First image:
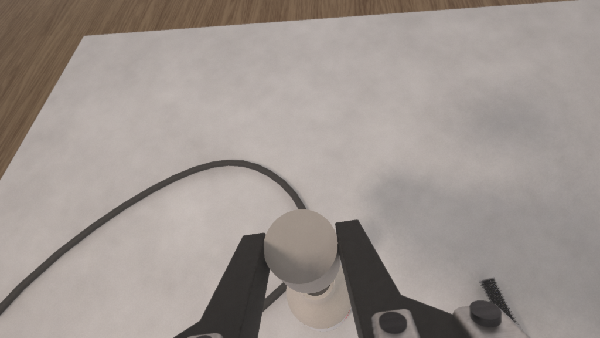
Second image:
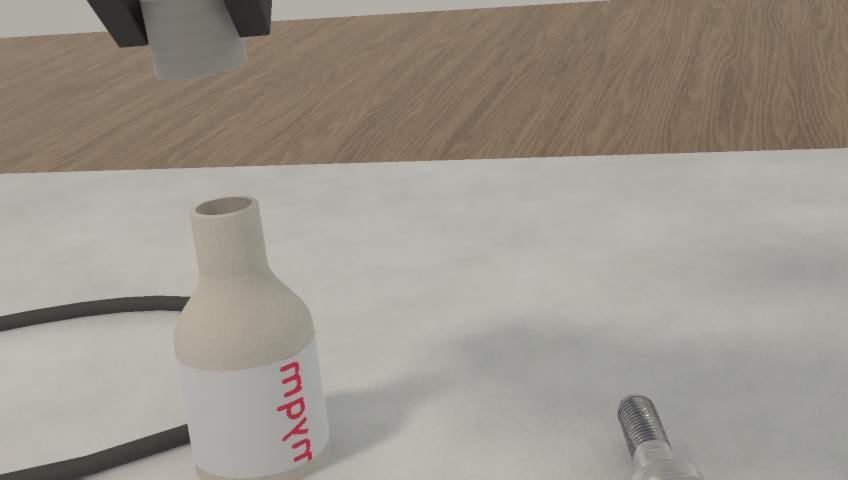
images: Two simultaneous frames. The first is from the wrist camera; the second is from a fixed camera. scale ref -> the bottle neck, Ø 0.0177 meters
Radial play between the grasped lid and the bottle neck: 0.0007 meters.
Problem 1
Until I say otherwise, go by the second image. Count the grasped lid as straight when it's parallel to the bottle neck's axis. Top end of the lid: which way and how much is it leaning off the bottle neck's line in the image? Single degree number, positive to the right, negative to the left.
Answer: -2°

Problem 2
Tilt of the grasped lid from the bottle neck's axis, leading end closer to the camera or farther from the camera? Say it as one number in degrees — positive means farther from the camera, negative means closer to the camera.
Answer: -1

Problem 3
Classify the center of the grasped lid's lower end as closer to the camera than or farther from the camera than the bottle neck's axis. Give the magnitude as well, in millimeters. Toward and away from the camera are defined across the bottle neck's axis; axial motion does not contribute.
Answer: 0.0 mm

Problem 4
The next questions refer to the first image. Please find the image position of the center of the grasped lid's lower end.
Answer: x=308, y=259

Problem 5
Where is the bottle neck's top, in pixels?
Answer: x=314, y=278

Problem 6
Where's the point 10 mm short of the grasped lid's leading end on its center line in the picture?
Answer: x=304, y=252

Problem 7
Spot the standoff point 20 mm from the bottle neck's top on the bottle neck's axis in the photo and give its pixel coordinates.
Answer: x=311, y=268

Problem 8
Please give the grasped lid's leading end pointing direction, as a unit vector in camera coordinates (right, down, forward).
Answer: [0.15, 0.49, 0.86]

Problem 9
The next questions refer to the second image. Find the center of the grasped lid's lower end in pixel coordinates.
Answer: x=202, y=69

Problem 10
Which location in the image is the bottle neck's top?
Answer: x=223, y=205

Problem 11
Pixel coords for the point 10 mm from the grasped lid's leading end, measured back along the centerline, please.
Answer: x=194, y=28

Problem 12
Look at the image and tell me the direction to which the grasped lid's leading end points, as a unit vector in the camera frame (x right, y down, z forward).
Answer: [0.15, 0.94, 0.32]

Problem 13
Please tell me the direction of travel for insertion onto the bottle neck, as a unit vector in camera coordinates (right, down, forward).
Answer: [0.10, 0.94, 0.32]

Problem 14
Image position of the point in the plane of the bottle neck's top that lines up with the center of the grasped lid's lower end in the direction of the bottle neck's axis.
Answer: x=223, y=205

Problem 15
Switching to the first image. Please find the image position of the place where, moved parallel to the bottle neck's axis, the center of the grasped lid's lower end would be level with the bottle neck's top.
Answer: x=315, y=278
